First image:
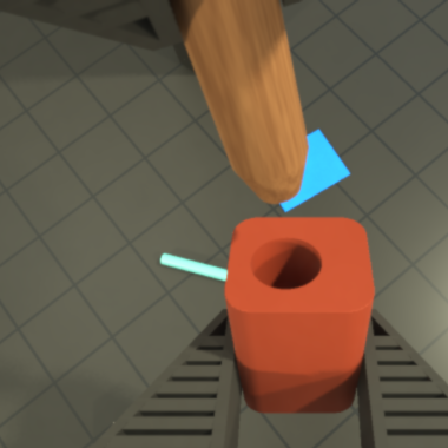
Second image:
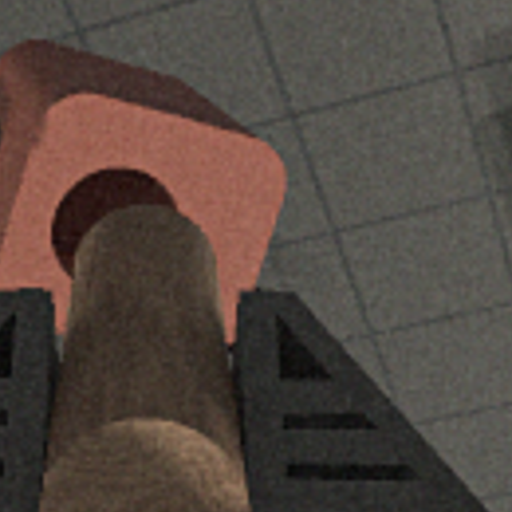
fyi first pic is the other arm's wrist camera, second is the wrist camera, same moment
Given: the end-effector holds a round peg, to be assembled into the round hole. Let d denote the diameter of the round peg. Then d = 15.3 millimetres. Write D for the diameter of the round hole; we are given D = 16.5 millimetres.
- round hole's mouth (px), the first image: (286, 262)
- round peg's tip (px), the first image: (279, 187)
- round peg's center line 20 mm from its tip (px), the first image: (254, 102)
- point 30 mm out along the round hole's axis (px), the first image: (282, 149)
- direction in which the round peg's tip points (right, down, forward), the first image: [0.18, 0.59, 0.78]
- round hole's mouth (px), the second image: (116, 231)
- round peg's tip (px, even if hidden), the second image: (145, 246)
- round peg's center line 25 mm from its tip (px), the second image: (145, 326)
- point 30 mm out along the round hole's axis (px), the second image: (167, 305)
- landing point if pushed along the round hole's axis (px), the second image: (115, 205)
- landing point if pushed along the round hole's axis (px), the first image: (281, 252)
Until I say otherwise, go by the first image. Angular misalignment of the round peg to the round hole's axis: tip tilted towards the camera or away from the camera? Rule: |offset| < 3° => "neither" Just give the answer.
away
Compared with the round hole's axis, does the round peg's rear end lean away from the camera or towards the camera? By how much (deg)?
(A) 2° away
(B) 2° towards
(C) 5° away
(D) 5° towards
D
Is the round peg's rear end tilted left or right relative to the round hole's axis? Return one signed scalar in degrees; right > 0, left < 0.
-11
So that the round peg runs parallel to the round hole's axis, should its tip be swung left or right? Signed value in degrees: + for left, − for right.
+11
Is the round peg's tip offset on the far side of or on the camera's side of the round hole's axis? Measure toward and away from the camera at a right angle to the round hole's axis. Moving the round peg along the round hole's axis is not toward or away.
far side
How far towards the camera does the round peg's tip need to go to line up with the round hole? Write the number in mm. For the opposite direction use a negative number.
+3
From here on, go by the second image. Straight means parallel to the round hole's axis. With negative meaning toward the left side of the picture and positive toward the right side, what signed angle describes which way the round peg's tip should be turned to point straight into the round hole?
-11°
